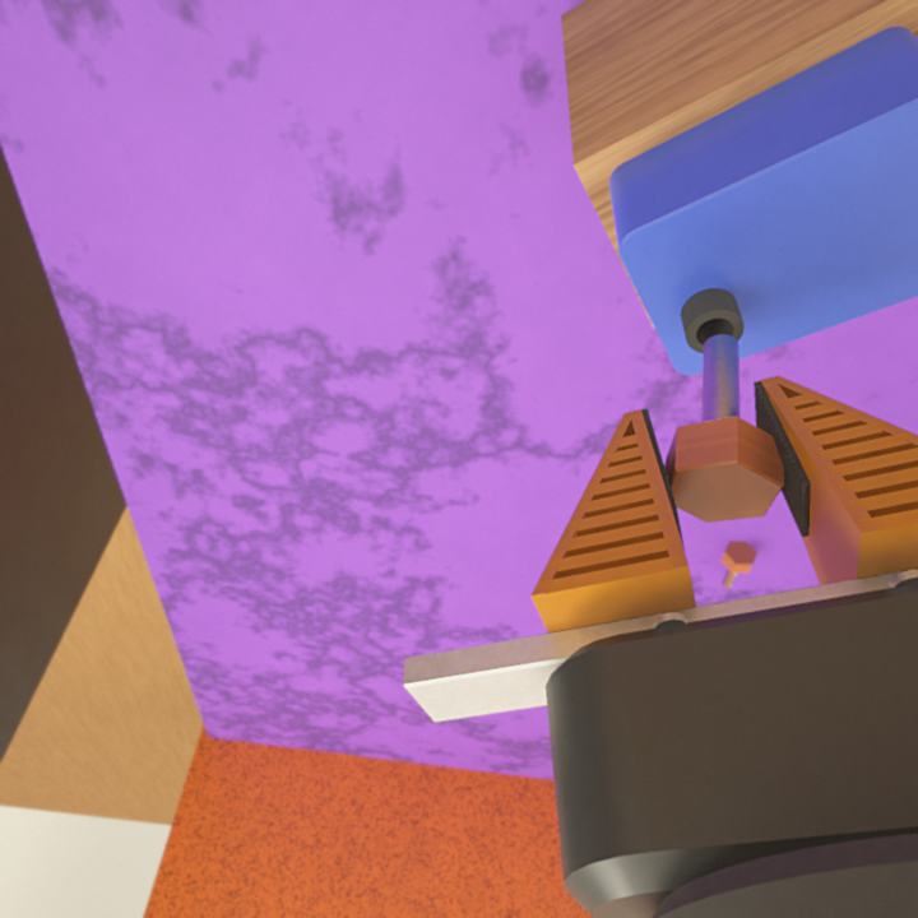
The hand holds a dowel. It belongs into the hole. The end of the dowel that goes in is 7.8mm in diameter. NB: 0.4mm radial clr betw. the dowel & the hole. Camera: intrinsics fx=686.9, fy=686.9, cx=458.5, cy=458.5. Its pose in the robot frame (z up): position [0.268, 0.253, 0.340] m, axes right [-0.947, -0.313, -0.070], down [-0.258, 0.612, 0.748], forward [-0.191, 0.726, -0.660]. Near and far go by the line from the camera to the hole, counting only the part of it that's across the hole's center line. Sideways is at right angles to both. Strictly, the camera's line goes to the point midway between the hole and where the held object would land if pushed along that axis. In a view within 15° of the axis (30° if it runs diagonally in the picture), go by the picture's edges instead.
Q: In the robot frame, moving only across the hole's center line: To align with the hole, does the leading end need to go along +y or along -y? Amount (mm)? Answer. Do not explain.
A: 0.1 mm -y

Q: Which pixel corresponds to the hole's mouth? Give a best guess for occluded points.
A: [714, 332]

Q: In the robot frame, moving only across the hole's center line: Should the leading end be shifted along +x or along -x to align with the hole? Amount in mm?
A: 0.8 mm +x

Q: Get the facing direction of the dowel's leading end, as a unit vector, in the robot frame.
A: [-0.10, -0.16, -0.98]

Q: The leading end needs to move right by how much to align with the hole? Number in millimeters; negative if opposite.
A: -0.5

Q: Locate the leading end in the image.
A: [720, 346]

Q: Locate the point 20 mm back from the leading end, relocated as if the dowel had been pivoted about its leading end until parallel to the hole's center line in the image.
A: [737, 406]

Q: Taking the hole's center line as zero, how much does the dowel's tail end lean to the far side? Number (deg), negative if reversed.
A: 2

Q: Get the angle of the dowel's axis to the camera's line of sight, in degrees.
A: 45

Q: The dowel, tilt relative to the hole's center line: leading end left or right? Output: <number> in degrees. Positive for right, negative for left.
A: 10

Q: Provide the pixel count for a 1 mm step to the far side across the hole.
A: 3.2

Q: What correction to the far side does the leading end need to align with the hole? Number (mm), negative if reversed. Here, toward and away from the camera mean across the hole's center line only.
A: -0.6

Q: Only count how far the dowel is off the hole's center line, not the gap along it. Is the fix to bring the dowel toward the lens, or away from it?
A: Toward the lens, 0.6 mm.

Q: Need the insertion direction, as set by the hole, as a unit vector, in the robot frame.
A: [0.00, 0.00, -1.00]

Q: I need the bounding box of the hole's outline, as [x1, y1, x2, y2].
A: [696, 318, 733, 346]

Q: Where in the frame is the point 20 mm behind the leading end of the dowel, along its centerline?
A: [720, 412]

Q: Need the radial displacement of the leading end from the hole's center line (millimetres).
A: 0.8
